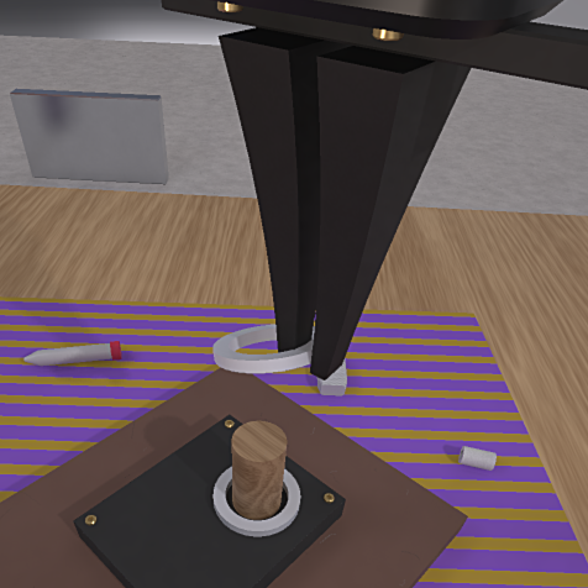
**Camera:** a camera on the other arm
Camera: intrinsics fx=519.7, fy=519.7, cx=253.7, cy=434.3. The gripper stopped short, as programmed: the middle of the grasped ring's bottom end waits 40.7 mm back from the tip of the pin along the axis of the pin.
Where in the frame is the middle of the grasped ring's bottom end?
[271, 352]

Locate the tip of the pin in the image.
[259, 440]

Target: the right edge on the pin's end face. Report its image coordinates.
[287, 442]

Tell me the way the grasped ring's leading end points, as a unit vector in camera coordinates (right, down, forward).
[0.11, 0.88, 0.46]

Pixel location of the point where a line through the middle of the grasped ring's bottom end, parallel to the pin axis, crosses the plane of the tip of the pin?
[266, 435]

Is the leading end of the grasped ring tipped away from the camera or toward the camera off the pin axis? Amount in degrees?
Toward, 19°

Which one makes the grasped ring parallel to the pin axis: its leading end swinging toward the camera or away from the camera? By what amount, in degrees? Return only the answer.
Away, 19°

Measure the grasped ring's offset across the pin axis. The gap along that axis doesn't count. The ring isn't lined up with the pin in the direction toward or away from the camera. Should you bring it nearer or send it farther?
Nearer

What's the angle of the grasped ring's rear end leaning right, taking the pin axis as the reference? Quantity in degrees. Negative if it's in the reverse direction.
-9

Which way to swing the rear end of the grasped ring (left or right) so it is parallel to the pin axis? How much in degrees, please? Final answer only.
Right, 9°
